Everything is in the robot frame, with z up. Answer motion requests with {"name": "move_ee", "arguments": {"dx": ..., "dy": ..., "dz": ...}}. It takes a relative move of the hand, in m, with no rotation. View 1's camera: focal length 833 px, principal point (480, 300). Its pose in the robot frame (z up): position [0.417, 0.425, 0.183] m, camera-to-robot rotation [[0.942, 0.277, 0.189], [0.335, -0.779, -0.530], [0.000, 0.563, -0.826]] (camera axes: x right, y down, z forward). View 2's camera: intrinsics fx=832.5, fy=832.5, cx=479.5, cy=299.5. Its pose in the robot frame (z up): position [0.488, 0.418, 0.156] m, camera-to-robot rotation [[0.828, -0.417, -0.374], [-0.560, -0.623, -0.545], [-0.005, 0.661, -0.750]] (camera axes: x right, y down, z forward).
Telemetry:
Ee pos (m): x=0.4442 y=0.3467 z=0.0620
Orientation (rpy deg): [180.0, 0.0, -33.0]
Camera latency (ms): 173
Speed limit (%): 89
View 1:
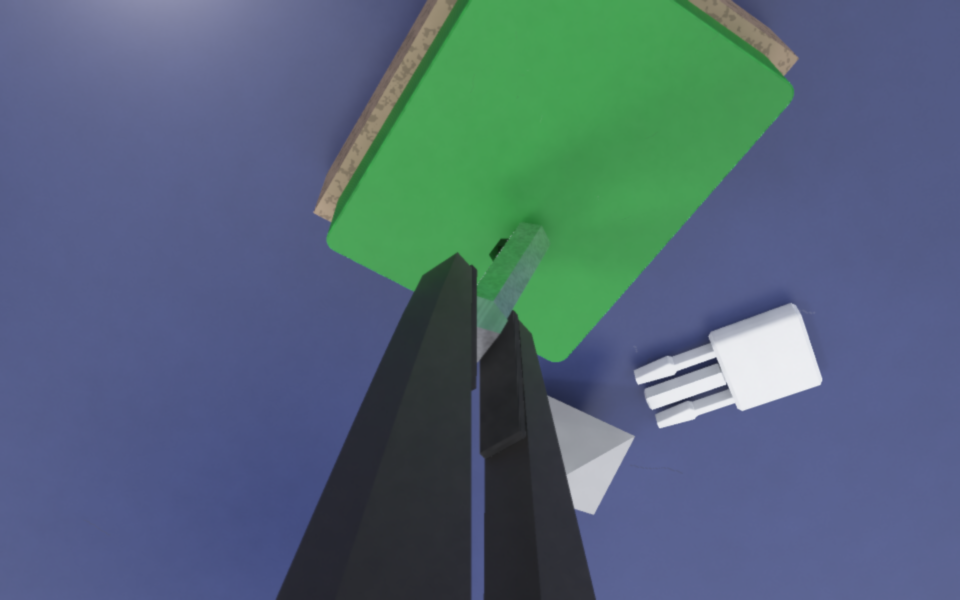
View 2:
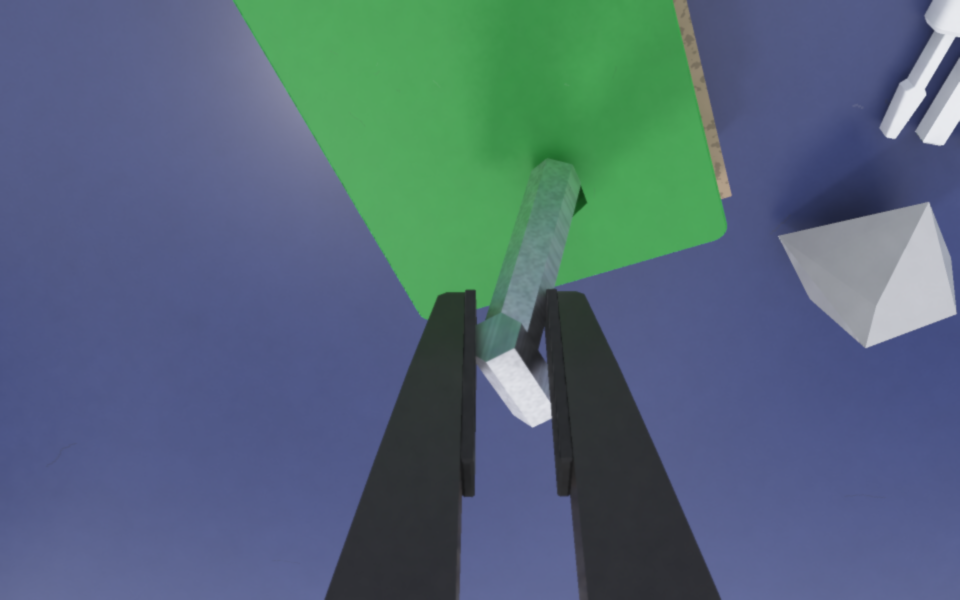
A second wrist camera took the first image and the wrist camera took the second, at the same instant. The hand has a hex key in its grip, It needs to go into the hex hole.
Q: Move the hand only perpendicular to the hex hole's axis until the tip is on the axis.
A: {"name": "move_ee", "arguments": {"dx": -0.0022, "dy": -0.0056, "dz": 0.0000}}
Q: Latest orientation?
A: [180.0, 0.0, -33.0]
